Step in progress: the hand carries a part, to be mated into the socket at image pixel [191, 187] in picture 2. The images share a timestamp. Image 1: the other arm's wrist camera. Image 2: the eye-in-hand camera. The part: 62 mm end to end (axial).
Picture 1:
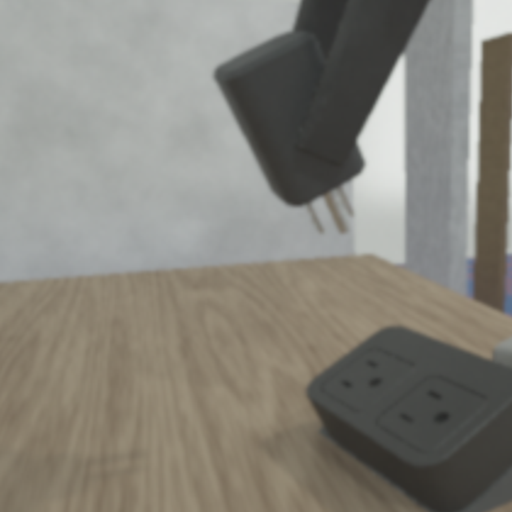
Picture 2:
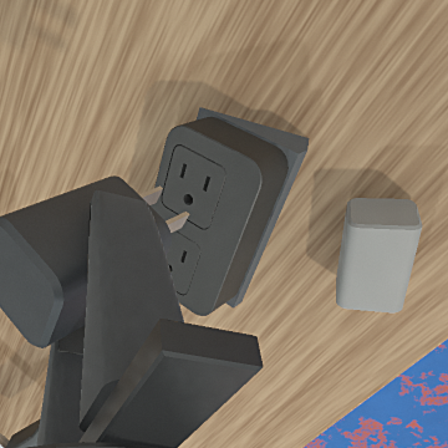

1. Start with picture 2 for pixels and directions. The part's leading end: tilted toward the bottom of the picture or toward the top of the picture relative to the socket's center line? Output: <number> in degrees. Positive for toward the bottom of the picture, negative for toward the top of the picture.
0

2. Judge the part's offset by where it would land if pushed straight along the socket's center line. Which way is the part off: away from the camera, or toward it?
toward

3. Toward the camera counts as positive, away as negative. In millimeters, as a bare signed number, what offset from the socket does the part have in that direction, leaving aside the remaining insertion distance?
24.7

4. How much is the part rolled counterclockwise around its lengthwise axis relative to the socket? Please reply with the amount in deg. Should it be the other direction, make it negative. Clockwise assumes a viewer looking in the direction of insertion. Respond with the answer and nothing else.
-14

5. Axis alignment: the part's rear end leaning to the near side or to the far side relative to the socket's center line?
far side

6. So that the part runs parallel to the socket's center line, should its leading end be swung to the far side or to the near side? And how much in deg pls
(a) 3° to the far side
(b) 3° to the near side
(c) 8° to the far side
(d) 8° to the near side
a
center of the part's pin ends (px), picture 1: (340, 226)
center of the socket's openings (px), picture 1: (366, 377)
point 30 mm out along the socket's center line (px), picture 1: (334, 311)
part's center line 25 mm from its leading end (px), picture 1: (310, 162)
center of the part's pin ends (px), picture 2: (165, 217)
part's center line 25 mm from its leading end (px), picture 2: (113, 241)
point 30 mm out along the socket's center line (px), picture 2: (147, 206)
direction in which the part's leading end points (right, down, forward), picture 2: [0.71, -0.40, 0.58]
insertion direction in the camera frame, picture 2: [0.69, -0.38, 0.62]
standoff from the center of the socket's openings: 49.4 mm
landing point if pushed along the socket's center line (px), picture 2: (242, 182)
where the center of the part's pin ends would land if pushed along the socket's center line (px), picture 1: (389, 336)

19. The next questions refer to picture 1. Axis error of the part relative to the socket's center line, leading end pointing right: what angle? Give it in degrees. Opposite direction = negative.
1

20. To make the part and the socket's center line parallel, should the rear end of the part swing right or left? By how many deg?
right, 1°
